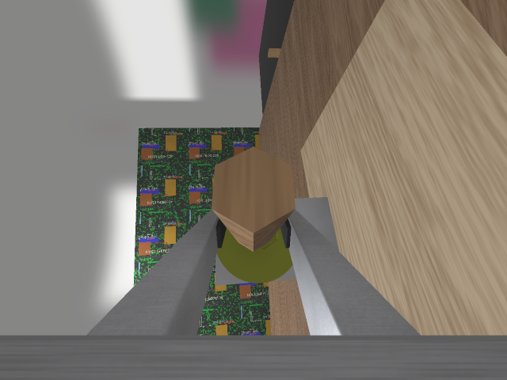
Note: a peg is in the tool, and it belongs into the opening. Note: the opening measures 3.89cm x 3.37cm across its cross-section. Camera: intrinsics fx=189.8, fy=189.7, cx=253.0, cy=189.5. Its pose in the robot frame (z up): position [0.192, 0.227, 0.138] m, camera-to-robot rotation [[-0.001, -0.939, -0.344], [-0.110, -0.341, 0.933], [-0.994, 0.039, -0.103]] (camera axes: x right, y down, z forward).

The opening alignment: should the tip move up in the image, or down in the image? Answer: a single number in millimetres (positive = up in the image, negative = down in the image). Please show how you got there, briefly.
Tip at [253, 233], opening at [262, 231]
Gap along the axis ≈ 10.6 mm
Pushed straight in, it lands at [252, 235]
Its miss has a component of 3.6 px down in the image
Scale that way ≈ 0.87 px/mm
Offset = 3.6 / 0.87 = 4.1 mm
So: 4.1
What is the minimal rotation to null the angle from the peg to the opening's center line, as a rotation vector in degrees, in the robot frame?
[4, 3, -1]
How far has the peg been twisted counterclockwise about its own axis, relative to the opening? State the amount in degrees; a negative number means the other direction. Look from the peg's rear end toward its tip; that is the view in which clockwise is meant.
-4
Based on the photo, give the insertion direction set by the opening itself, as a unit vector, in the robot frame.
[-0.64, 0.77, 0.00]
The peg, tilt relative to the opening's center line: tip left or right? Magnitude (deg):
right, 5°
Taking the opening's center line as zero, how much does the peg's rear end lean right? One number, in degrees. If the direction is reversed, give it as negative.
-5
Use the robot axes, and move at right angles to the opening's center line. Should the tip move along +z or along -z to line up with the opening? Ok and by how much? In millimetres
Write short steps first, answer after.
Move right ≈ 11.5 mm, along [-0.06, -0.05, -1.00]
Move down in the image ≈ -4.2 mm, along [-0.77, -0.64, 0.07]
z: 11.5 × -1.0 + -4.2 × 0.07 = -11.8 mm
So: -z, 11.8 mm
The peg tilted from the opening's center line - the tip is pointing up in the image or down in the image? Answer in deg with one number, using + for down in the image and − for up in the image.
1
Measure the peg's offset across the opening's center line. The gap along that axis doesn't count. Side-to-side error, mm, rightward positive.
-11.5 mm
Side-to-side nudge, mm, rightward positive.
11.5 mm
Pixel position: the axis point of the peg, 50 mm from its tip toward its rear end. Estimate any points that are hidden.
[253, 226]
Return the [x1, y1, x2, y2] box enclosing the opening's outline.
[247, 216, 277, 247]
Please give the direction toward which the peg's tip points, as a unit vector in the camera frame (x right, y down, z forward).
[0.00, 0.35, 0.94]
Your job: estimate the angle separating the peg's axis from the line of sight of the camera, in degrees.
8°
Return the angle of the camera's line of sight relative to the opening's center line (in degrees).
11°
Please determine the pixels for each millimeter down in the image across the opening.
0.9
